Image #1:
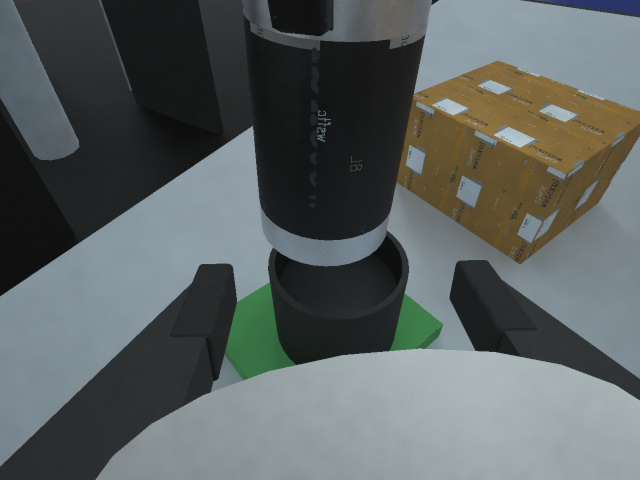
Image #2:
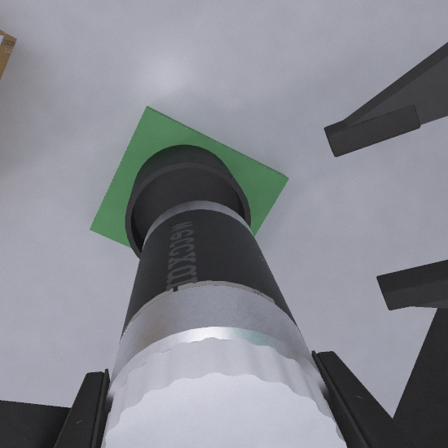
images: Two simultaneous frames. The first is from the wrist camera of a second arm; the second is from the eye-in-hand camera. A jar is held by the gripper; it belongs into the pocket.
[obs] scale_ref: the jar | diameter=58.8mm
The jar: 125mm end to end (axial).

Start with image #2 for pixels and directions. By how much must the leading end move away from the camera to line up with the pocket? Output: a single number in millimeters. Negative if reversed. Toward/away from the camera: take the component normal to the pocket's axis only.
-7
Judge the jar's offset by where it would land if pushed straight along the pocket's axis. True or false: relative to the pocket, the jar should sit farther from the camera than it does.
False
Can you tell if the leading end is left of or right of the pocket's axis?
right
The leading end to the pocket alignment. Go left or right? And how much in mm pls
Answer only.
3 mm left
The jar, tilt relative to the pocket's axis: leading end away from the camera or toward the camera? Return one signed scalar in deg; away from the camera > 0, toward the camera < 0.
2
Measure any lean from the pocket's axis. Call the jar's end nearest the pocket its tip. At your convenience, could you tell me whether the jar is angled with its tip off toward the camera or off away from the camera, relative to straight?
Away
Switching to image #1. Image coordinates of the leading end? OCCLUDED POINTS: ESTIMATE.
[324, 223]
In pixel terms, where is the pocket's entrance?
[338, 260]
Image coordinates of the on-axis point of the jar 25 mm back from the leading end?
[326, 180]
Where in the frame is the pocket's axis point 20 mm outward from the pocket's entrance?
[339, 233]
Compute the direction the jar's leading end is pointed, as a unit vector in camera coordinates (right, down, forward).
[-0.04, 0.73, 0.69]
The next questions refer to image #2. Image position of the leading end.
[199, 253]
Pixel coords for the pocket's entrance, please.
[188, 223]
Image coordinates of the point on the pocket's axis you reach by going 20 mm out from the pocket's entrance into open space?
[190, 237]
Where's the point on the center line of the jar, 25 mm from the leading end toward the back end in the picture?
[201, 275]
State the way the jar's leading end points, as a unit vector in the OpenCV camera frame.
[0.03, -0.28, 0.96]
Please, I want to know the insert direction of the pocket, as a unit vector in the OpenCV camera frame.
[-0.01, -0.30, 0.95]
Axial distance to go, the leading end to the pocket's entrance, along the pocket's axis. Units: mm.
28 mm
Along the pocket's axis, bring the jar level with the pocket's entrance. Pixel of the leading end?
[195, 233]
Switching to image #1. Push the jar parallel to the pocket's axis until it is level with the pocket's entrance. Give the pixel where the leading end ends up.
[324, 262]
